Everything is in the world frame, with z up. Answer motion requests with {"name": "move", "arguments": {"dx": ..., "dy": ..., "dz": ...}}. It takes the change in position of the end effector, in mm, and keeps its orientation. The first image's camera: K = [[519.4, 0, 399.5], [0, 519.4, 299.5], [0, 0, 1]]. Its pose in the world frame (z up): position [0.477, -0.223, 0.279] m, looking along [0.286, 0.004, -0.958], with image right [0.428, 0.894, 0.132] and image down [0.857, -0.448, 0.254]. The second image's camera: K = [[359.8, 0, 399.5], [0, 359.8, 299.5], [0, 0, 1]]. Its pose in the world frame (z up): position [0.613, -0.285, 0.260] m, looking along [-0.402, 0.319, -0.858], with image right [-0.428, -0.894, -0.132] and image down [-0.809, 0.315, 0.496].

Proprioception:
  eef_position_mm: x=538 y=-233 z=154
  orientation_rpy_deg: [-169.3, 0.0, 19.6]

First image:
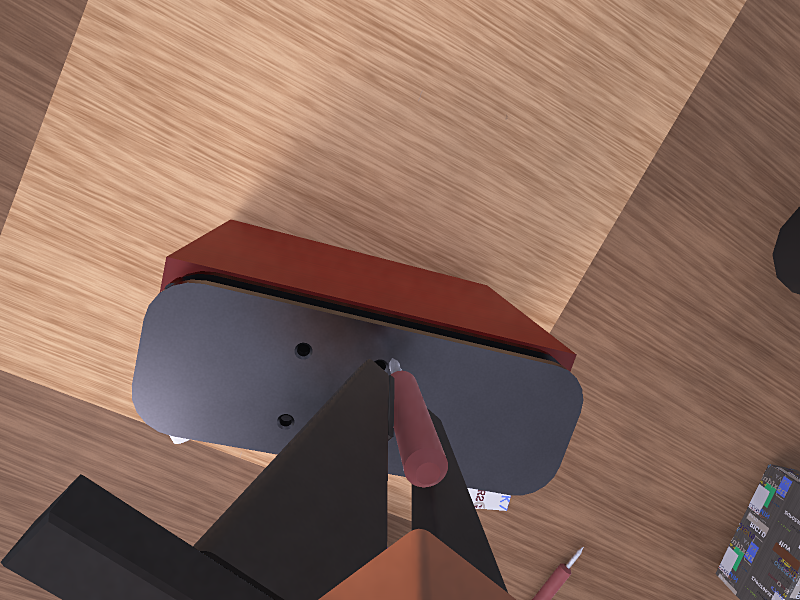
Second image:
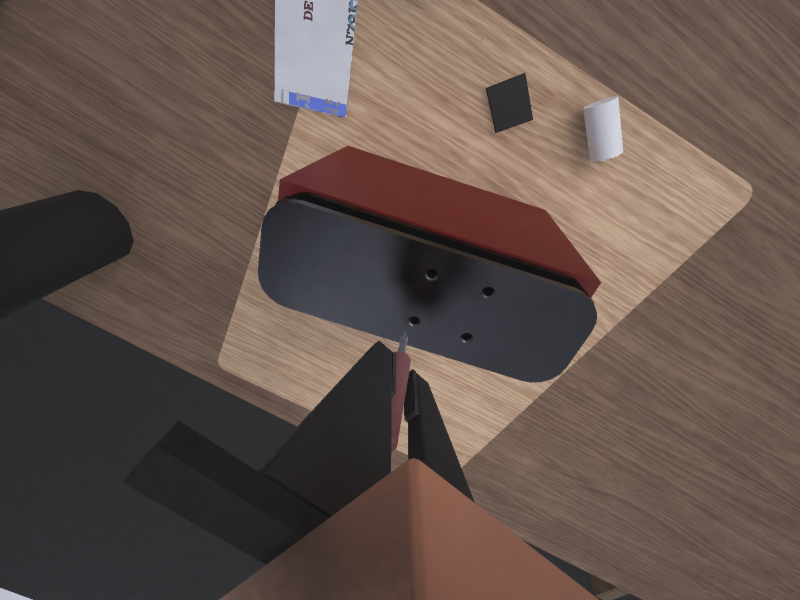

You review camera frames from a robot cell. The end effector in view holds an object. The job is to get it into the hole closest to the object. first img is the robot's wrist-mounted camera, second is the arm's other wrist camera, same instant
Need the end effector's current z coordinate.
154 mm
